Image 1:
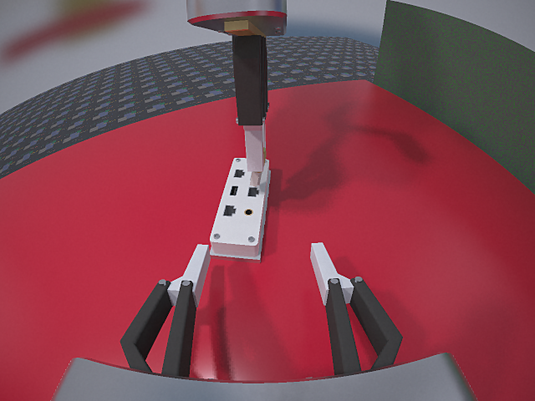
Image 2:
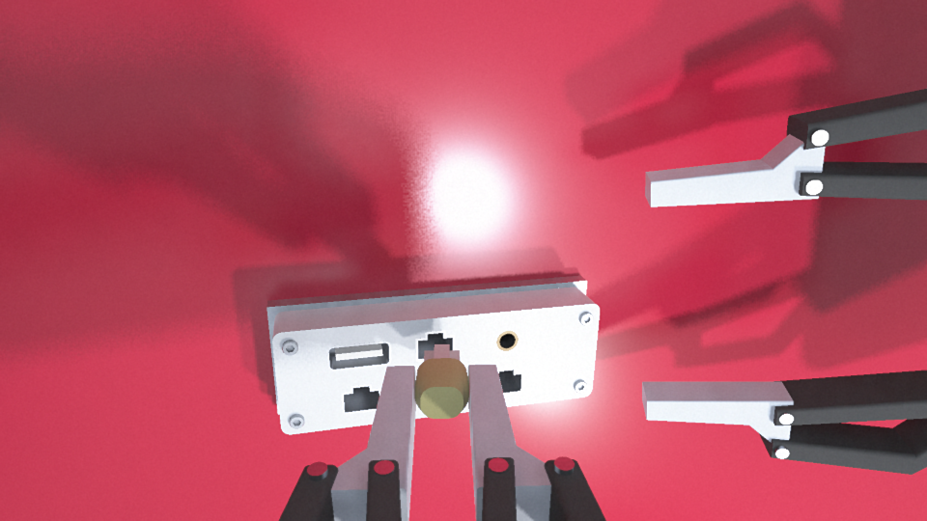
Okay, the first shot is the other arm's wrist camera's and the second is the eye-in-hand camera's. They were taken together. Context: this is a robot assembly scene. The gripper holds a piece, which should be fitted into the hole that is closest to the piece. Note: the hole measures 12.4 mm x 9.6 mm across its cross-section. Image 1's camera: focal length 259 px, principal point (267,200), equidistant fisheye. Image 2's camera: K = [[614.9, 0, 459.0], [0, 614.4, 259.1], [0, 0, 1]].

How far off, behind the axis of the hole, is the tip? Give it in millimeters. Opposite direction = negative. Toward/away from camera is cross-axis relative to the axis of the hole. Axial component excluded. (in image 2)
-1.5
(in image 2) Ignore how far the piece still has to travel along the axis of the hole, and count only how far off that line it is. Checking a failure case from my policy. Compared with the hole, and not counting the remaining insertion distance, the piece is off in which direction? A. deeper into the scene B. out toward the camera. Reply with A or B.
B
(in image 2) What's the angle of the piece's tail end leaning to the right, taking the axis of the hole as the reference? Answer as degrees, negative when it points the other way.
-8
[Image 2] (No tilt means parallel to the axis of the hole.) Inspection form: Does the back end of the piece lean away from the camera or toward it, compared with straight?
The back end leans 13° toward the camera.
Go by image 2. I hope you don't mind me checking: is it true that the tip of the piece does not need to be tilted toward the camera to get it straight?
No
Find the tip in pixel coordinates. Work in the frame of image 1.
(253,183)
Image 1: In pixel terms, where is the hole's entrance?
(252,191)
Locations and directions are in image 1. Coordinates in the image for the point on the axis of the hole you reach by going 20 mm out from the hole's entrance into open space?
(251,175)
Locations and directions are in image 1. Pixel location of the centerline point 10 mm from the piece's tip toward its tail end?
(255,173)
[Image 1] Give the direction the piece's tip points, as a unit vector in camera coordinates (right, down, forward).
[-0.19, 0.82, 0.54]
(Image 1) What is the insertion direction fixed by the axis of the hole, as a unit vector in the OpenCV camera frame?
[-0.01, 0.71, 0.70]
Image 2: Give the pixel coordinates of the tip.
(442,359)
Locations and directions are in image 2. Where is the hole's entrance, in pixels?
(435,348)
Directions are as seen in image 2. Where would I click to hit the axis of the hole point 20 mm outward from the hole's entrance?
(447,377)
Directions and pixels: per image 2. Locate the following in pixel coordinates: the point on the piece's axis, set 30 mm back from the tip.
(441,396)
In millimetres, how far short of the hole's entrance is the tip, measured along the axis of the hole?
11.2 mm
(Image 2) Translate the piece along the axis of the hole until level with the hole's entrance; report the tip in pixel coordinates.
(435,344)
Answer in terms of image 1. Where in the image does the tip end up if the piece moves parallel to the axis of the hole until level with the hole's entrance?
(254,192)
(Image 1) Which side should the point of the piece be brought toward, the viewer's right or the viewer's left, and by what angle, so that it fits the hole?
The viewer's right, 11°
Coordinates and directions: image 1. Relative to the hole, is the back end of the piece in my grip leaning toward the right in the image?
Yes
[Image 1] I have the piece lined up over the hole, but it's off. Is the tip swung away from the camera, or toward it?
Toward the camera.
